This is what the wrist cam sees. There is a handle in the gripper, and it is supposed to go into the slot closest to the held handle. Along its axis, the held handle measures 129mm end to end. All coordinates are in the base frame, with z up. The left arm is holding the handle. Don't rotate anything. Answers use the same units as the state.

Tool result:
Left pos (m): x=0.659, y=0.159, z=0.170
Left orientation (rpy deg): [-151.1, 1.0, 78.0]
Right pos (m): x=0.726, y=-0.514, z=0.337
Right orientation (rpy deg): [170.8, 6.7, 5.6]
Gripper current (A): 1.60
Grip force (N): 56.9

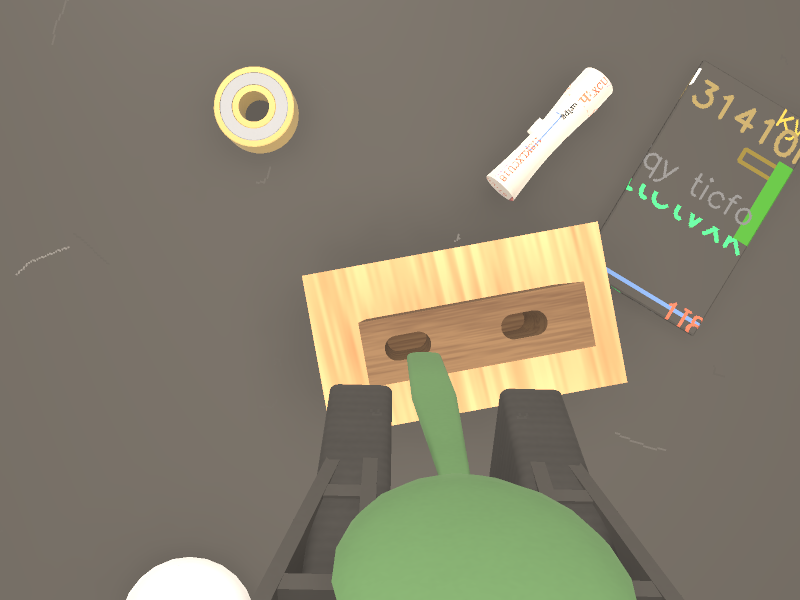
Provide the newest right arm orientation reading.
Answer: [170.8, 6.7, 5.6]
